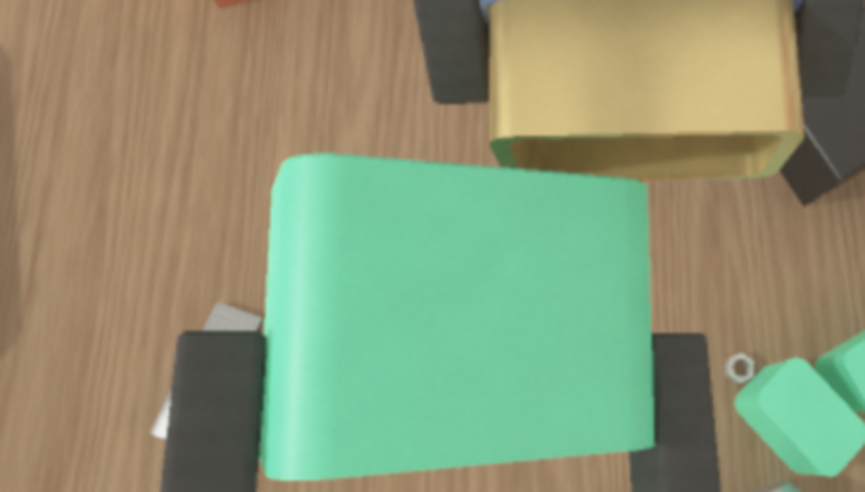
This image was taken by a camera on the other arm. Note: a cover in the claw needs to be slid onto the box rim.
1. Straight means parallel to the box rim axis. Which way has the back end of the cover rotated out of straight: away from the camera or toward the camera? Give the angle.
Away from the camera, 3.5°

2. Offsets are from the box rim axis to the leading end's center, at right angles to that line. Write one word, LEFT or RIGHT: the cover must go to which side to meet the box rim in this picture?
RIGHT

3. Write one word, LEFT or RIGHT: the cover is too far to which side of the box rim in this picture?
LEFT

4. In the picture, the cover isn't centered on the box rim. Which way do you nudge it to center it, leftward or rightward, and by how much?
Rightward, 20.1 mm
